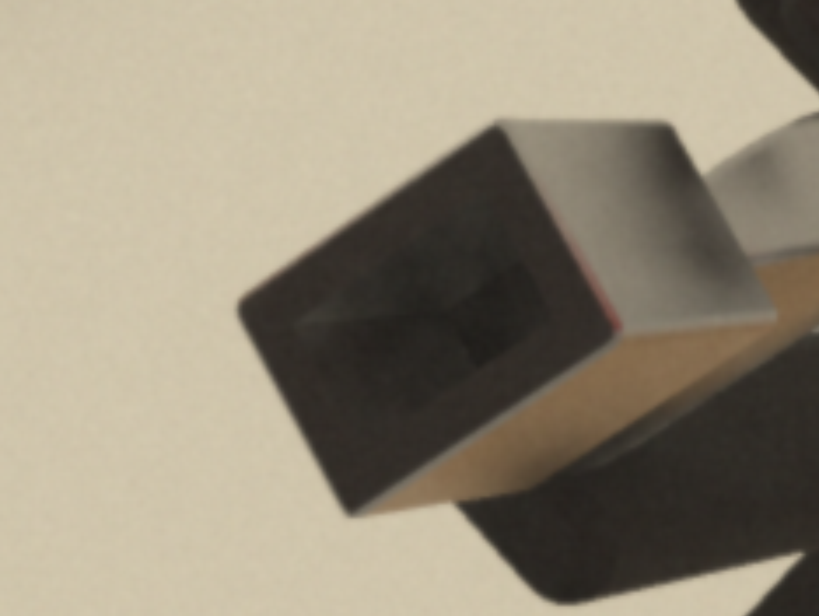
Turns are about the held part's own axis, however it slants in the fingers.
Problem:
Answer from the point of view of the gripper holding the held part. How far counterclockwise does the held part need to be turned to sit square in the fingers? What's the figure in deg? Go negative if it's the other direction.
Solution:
-14
